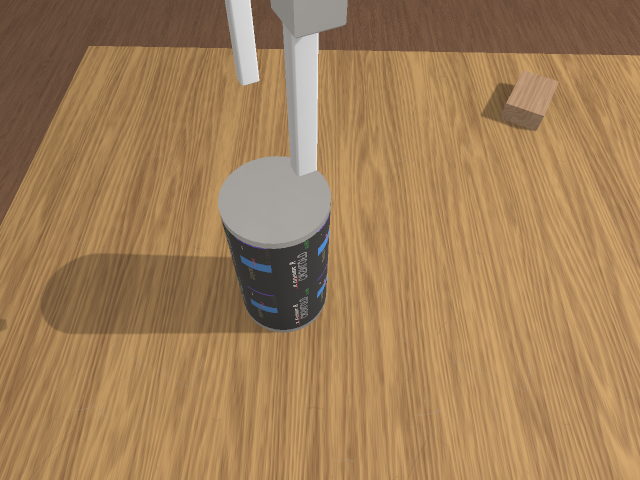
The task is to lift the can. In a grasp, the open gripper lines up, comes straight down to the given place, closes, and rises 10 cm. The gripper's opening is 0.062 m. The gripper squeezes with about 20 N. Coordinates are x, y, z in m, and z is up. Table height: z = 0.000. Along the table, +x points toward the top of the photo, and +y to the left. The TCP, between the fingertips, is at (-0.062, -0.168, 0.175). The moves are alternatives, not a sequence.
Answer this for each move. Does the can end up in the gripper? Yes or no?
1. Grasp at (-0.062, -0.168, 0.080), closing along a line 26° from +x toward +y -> No
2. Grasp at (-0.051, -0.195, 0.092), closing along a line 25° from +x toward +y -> No
